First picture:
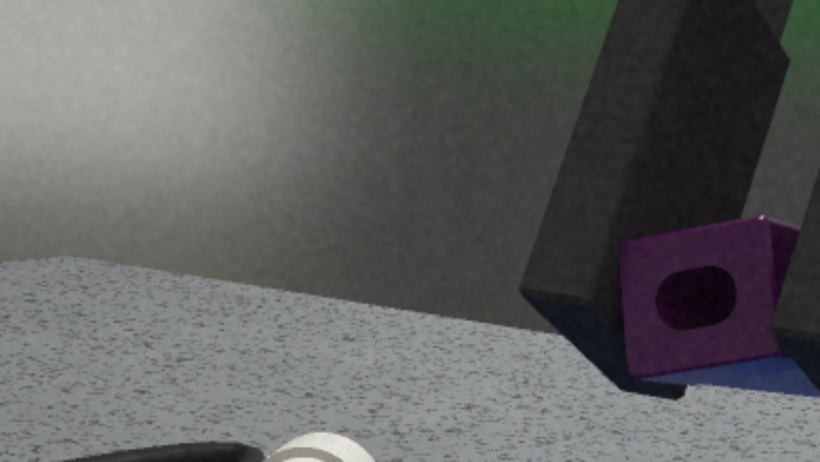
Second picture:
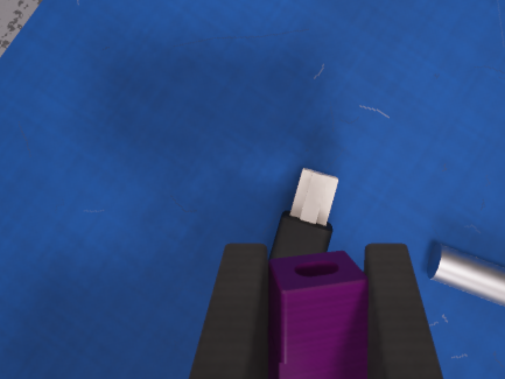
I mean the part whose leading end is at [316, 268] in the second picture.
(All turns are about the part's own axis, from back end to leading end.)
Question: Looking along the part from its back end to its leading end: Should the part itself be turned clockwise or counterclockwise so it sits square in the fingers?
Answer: counterclockwise
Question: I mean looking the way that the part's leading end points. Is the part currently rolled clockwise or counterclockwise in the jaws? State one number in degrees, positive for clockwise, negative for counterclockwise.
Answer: 17
